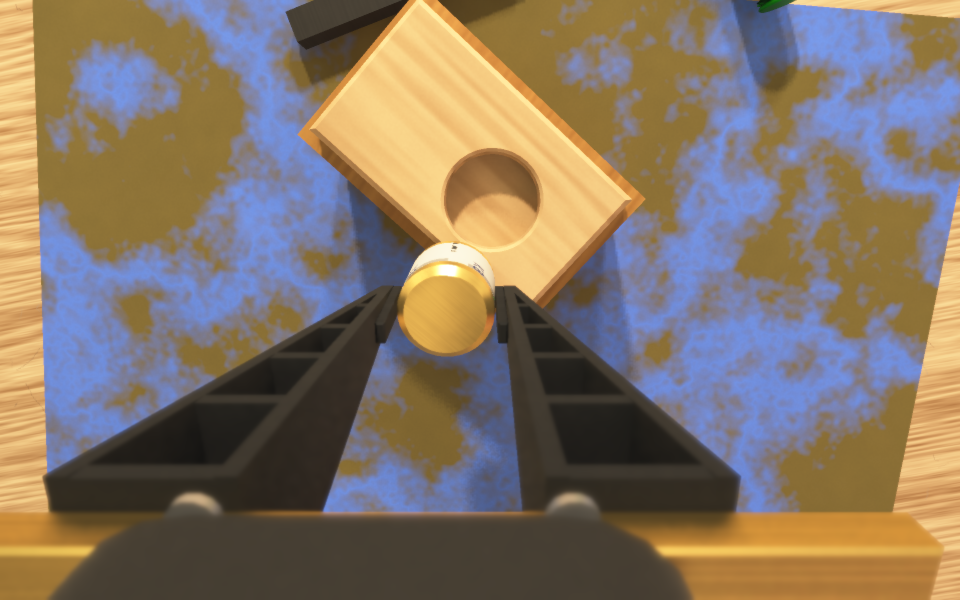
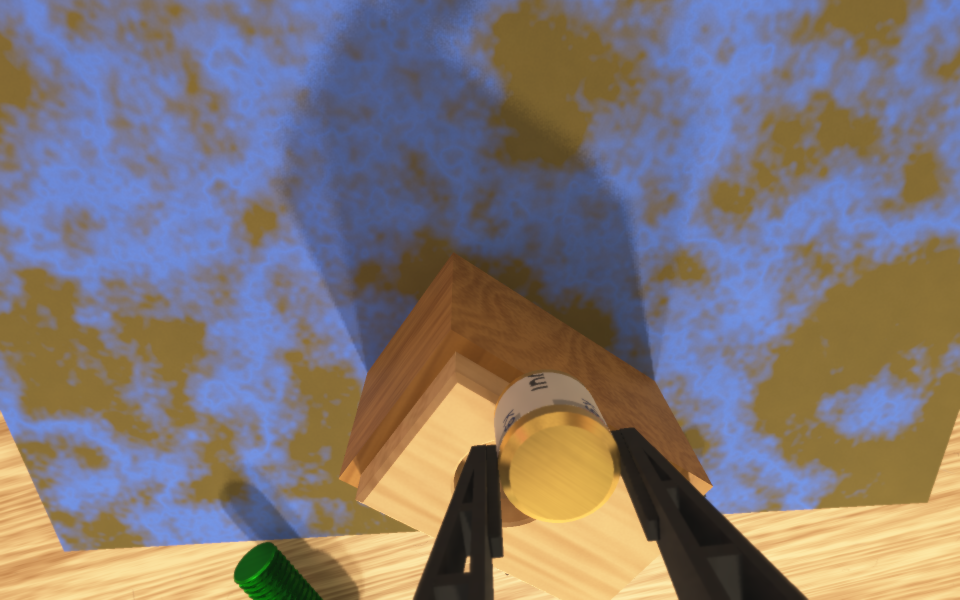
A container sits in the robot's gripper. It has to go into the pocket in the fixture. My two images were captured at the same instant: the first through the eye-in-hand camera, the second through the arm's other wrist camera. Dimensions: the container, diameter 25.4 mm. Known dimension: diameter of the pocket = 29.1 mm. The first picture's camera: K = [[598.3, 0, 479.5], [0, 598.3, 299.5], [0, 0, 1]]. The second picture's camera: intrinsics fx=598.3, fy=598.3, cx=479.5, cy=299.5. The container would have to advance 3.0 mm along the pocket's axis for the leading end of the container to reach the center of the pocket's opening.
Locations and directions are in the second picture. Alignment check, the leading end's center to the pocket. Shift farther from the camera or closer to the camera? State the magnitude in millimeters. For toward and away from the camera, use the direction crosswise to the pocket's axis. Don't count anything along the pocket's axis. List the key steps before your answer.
Leading end at [544, 414], pocket at [506, 484]
Gap along the axis ≈ 3.0 mm
Pushed straight in, it lands at [542, 407]
Its miss has a component of 71.4 px closer to the camera
Scale that way ≈ 3.06 px/mm
Offset = 71.4 / 3.06 = 23.3 mm
Answer: 23.3 mm farther

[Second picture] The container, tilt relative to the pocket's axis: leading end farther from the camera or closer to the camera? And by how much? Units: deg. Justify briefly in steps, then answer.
If it were straight, the container would be seen about 36° from end-on
It's seen about 25° from end-on
Its tail end leans 36 - 25 = 11° closer to the camera, so its leading end points farther from the camera
Answer: 11 deg farther
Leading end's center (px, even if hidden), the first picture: [452, 280]
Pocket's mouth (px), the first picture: [492, 200]
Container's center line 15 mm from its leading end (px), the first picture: [449, 296]
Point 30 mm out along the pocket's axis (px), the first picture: [493, 199]
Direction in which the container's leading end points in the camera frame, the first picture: [0.03, -0.34, 0.94]
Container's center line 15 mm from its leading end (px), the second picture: [552, 442]
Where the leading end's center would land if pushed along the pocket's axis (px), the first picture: [453, 279]
